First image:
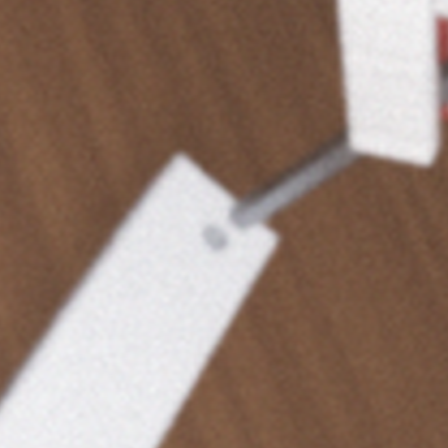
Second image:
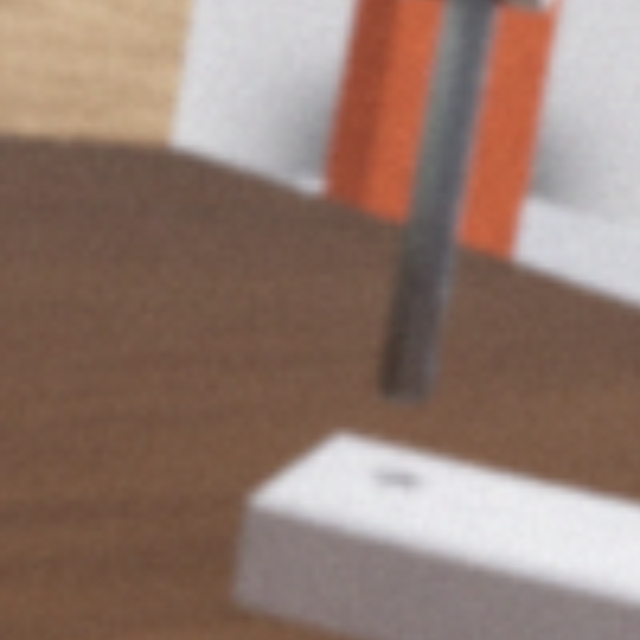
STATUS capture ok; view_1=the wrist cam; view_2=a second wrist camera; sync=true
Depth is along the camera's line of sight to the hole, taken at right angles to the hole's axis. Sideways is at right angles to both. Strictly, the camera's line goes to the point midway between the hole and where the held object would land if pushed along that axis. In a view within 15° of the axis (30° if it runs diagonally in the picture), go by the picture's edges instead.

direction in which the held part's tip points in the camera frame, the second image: [-0.18, 0.98, 0.11]
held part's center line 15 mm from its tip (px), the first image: (294, 182)

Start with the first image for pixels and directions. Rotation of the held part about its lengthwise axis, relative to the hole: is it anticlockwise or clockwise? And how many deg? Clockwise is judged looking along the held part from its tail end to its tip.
Unclear from this view: somewhere between 26° clockwise and 8° anticlockwise. I'd look again from closer, or from another side.
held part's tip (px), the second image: (402, 397)
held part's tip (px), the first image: (239, 218)
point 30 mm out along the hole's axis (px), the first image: (318, 161)
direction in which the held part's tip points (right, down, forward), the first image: [-0.67, 0.28, 0.69]
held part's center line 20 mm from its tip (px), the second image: (441, 173)
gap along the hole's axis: 7.4 mm
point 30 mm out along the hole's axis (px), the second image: (453, 145)
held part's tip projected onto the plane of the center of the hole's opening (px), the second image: (389, 477)
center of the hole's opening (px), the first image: (215, 238)

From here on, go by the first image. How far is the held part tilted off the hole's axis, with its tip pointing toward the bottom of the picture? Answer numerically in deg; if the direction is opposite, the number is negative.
-2
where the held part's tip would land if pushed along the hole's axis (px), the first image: (217, 235)
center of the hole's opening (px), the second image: (394, 478)
